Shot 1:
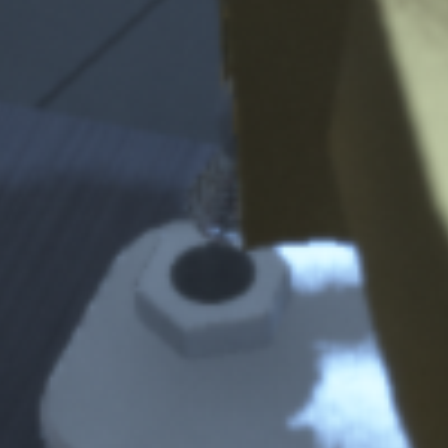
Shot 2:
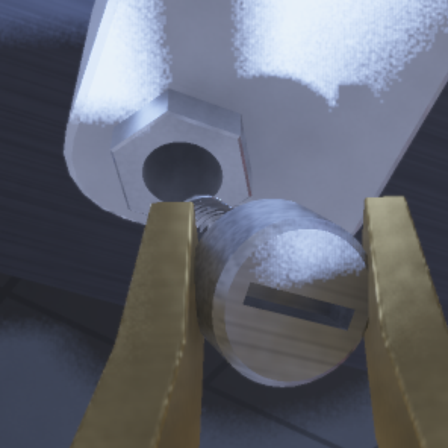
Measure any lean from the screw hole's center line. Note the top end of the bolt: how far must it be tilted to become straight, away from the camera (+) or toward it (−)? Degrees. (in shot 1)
23.2°
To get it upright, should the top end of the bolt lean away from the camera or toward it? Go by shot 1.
away
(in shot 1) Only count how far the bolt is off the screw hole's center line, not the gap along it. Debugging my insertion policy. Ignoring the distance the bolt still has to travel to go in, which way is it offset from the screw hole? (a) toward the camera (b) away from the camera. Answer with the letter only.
a
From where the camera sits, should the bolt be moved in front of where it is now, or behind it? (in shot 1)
behind
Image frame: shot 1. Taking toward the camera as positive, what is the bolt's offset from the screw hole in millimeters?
3.0 mm
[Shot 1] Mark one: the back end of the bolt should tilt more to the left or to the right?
left
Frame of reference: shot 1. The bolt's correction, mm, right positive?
-1.5 mm
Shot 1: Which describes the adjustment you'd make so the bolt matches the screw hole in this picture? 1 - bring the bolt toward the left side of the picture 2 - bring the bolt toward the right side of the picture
1
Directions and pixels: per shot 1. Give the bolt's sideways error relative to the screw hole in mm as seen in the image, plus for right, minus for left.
+1.5 mm
